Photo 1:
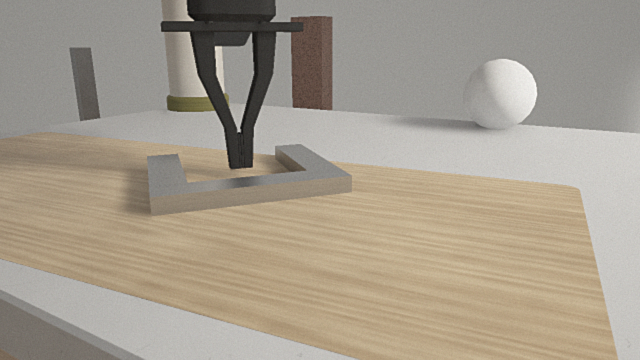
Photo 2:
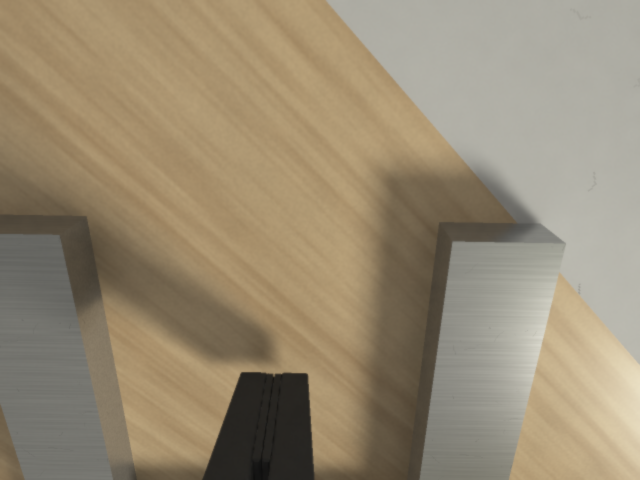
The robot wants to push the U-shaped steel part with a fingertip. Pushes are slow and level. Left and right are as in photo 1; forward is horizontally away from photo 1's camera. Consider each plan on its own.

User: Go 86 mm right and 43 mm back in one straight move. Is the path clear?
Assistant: No.

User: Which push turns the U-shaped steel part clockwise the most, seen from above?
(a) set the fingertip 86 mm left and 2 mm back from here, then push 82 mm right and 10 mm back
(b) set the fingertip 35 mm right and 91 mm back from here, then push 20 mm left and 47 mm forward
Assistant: (a)

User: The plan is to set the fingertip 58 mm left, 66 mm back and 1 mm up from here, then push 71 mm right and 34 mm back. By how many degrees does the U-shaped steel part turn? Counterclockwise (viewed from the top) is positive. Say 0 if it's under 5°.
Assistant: 27
